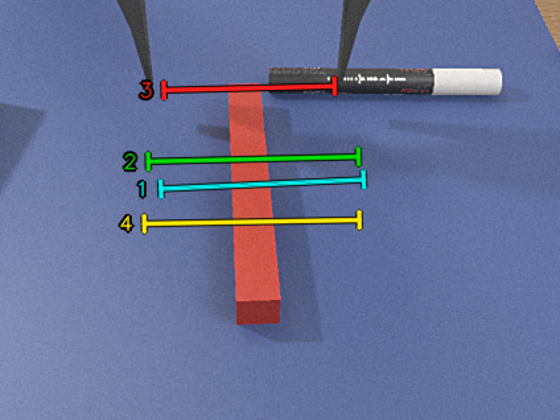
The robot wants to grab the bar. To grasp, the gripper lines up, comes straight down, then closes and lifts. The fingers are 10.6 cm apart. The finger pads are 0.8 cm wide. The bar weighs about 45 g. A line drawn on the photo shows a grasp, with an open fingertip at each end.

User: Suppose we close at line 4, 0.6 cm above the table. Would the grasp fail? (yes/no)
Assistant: no
